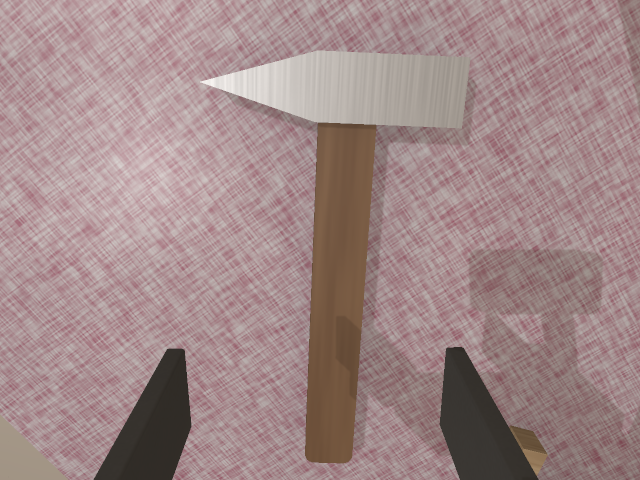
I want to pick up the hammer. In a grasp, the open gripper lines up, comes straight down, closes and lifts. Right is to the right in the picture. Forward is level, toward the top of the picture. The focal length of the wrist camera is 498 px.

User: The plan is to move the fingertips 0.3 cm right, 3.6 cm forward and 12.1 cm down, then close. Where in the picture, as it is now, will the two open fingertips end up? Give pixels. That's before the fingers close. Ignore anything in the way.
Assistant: [252, 167] and [389, 166]

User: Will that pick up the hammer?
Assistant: Yes.
